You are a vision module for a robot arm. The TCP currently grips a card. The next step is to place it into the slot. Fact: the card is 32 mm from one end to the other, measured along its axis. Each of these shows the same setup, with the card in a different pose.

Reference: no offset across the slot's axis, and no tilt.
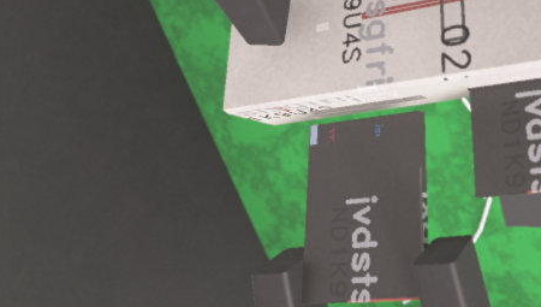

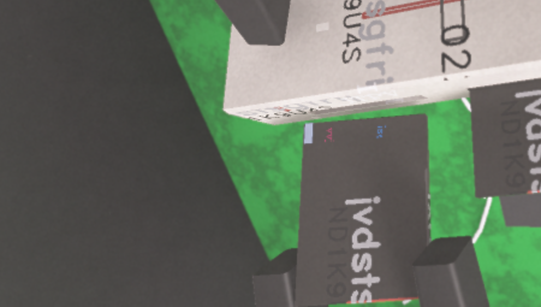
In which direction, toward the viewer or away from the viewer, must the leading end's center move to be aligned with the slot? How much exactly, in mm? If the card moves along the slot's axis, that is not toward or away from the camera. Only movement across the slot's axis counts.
0 mm

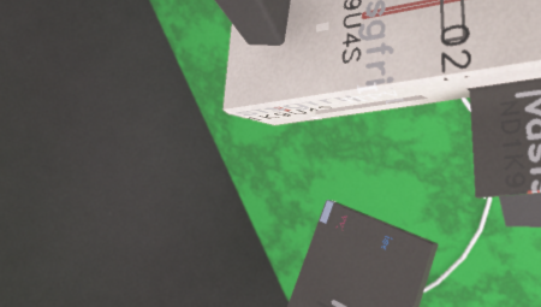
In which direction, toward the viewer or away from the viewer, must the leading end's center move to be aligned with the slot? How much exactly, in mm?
2 mm away

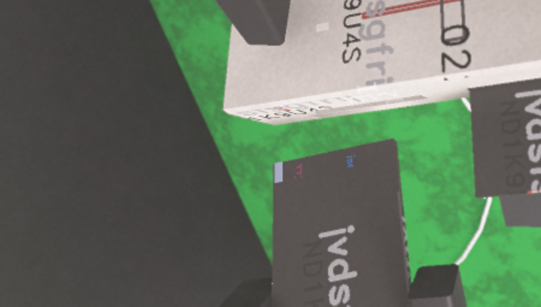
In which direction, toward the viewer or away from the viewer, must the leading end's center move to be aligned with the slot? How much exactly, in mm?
4 mm toward
